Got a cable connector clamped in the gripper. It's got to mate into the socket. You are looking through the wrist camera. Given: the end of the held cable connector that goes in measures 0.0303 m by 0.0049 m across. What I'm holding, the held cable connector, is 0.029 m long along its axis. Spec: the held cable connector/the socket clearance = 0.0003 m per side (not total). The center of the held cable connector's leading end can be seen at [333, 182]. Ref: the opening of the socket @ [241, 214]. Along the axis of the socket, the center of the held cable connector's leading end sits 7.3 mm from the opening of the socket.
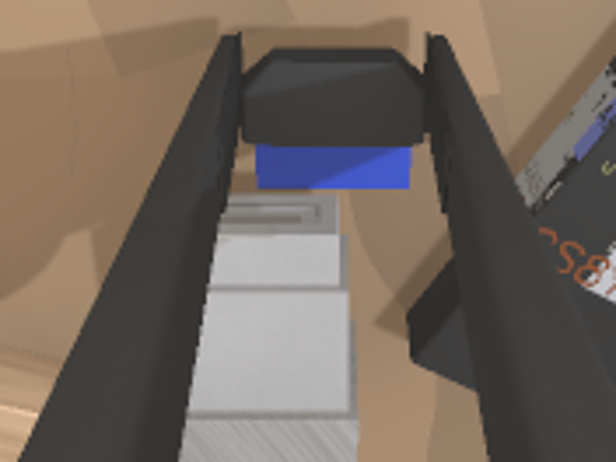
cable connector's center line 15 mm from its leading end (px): [333, 117]
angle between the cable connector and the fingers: 90°
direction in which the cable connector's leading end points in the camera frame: [-0.01, 0.91, 0.42]
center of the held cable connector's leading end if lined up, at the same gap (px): [240, 183]
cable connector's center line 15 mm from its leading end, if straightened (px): [333, 117]
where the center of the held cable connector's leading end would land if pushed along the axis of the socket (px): [333, 212]
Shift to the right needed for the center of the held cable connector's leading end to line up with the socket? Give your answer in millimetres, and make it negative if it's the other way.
-19
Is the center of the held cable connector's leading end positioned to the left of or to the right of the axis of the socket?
right
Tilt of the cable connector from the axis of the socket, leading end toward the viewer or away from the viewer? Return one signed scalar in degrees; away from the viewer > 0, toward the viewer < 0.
0
